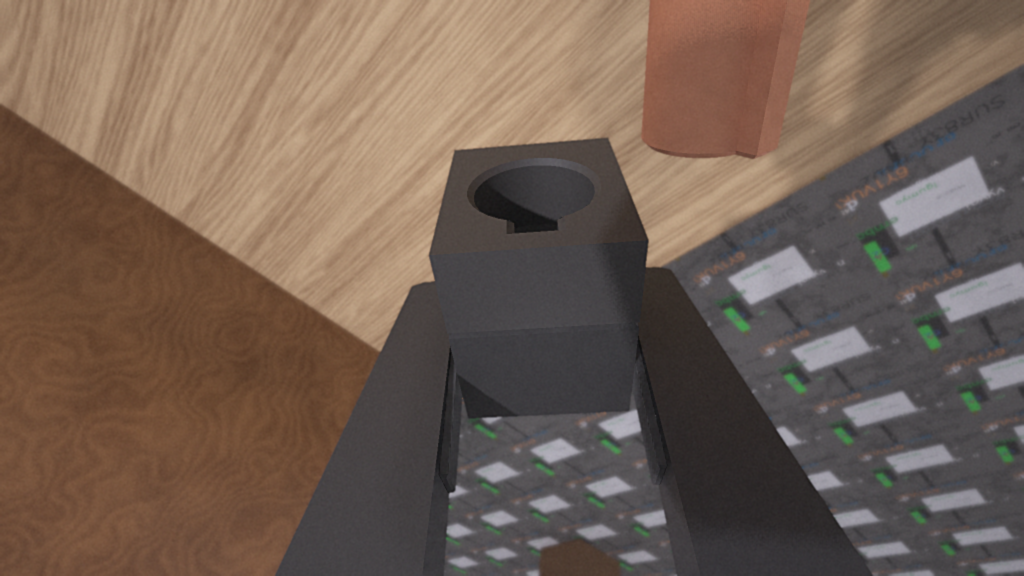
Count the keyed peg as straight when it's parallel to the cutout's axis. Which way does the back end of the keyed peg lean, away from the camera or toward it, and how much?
Away from the camera, 6 degrees.
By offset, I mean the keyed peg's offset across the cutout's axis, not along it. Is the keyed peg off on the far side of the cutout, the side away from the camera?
Yes
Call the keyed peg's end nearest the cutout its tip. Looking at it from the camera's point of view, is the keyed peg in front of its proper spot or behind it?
behind
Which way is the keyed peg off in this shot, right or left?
It's off to the right.
